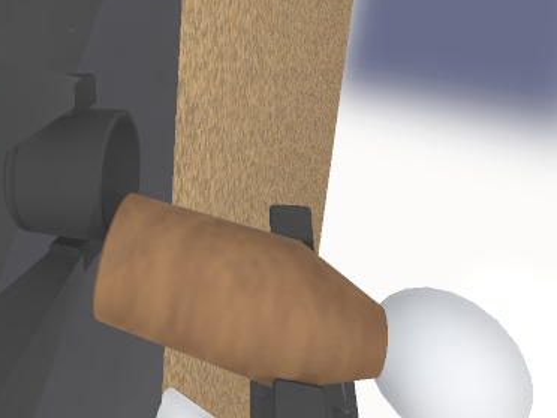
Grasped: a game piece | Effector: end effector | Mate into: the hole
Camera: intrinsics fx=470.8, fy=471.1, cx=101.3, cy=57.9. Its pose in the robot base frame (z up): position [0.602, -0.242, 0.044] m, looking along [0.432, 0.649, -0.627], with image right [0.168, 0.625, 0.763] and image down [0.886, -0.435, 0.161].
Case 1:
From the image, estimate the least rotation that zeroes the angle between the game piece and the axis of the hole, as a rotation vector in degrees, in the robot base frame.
[-3, -10, 4]

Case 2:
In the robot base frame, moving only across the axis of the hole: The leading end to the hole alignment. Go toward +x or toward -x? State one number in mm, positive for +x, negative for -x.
-4

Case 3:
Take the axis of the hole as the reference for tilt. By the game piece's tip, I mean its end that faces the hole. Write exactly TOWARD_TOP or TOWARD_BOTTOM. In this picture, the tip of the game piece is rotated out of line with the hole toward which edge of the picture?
TOWARD_TOP

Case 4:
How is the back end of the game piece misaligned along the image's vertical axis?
Tilted down

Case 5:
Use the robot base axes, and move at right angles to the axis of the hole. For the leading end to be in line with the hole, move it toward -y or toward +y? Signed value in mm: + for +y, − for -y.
+18

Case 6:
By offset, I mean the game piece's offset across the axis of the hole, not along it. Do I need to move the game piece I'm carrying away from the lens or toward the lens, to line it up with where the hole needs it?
I need to move it away from the lens.

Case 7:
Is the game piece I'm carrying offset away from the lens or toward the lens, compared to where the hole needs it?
It's offset toward the lens.

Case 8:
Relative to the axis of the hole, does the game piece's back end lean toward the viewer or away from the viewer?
Away
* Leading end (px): (114, 253)
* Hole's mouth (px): (123, 174)
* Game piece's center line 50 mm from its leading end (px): (390, 344)
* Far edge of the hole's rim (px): (138, 180)
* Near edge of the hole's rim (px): (103, 167)
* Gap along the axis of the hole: 3 mm
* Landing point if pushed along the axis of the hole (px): (99, 251)
